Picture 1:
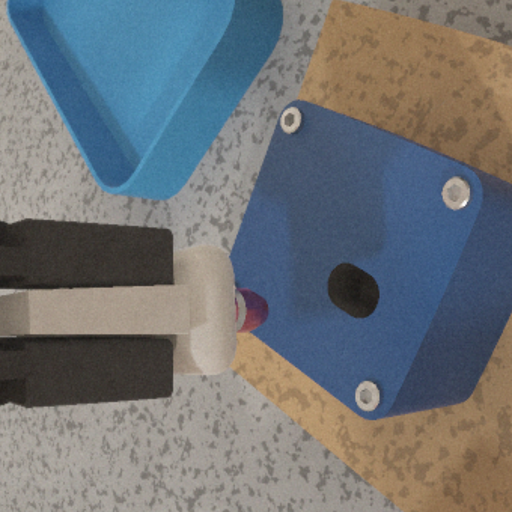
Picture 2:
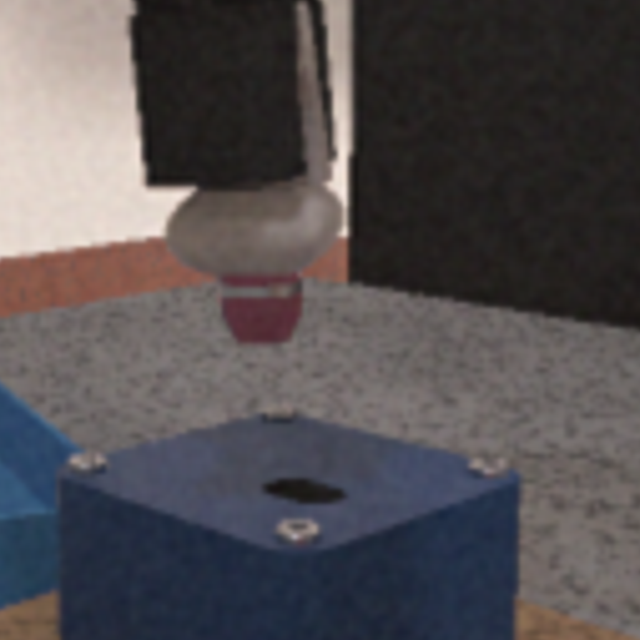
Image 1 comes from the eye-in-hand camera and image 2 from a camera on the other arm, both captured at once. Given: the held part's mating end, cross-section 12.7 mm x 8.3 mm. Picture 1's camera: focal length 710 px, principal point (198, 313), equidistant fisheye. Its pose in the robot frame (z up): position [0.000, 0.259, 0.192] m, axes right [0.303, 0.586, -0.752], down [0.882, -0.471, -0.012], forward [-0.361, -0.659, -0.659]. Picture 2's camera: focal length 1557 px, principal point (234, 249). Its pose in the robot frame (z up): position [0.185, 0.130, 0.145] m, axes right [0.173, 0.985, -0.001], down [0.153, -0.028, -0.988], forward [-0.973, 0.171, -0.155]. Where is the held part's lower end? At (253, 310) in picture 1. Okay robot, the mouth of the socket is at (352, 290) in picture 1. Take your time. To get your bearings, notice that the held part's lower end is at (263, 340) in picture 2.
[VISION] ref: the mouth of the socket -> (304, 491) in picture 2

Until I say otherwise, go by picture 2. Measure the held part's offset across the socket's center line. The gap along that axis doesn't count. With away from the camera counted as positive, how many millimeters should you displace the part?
3.0 mm
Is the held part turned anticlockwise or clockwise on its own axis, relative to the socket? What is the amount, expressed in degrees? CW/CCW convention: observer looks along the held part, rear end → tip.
30 deg anticlockwise
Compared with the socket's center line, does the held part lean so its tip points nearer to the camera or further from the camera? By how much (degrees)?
1 deg further
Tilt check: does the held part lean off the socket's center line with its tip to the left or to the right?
Right
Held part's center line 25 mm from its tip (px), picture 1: (146, 312)
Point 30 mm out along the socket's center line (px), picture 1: (255, 284)
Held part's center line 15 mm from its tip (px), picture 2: (257, 245)
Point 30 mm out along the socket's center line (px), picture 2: (305, 305)
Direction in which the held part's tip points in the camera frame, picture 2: [0.06, 0.98, 0.16]
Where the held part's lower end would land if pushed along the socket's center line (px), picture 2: (263, 496)
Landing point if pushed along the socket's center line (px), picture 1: (332, 312)
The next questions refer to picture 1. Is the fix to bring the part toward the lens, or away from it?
Toward the lens, 5.2 mm.
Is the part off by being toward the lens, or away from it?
Away from the lens, 5.2 mm.
